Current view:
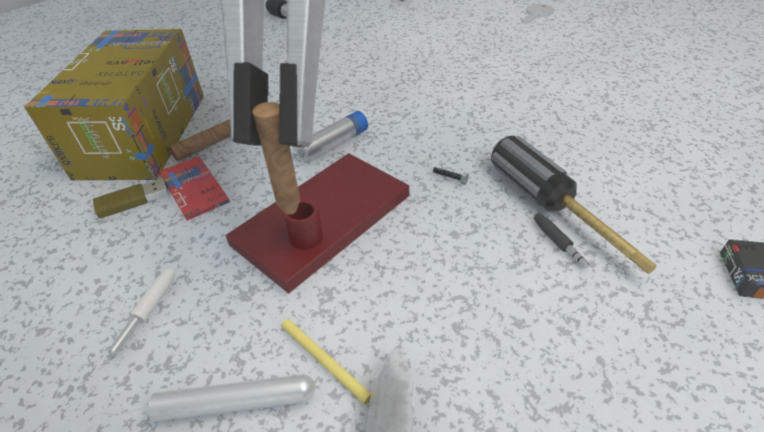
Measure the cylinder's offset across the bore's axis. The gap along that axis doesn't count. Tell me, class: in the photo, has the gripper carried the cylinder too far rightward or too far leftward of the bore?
It has carried it too far leftward.

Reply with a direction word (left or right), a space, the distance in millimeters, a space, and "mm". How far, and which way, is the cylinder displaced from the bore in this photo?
left 4.5 mm

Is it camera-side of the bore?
Yes.

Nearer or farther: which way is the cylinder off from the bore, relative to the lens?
Nearer
